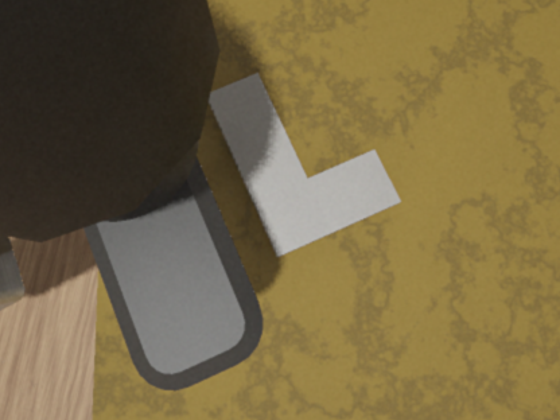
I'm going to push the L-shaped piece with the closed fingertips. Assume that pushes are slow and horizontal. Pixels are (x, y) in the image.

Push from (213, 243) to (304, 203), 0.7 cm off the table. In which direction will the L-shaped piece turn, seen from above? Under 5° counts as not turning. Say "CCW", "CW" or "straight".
CCW
